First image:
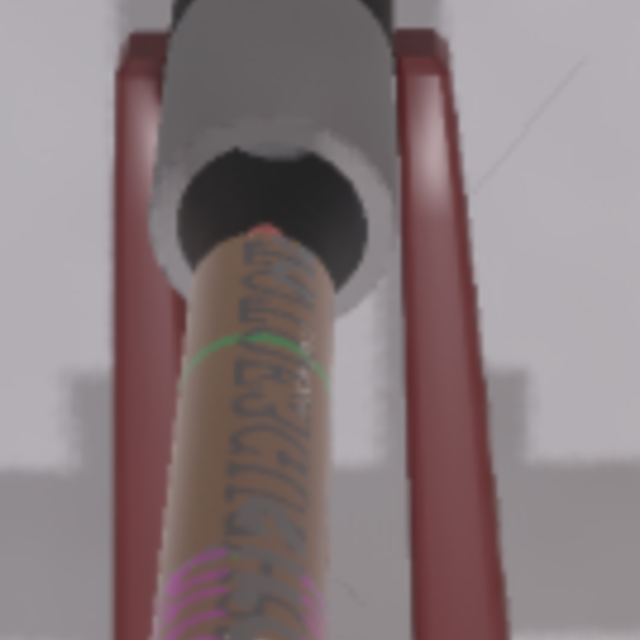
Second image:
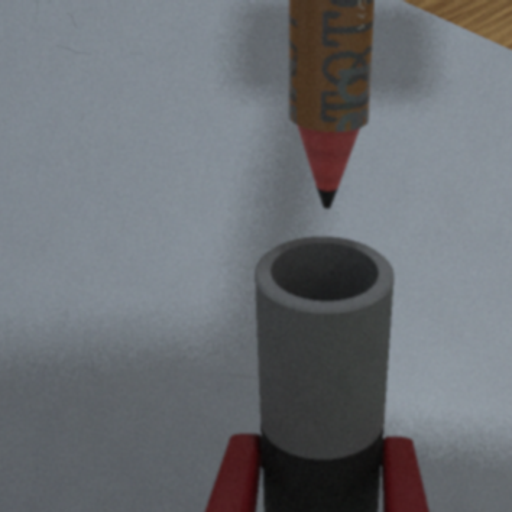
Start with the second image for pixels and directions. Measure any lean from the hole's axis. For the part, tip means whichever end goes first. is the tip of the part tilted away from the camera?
no
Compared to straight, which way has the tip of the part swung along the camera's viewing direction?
Toward the camera
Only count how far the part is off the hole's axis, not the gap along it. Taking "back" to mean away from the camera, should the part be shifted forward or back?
forward
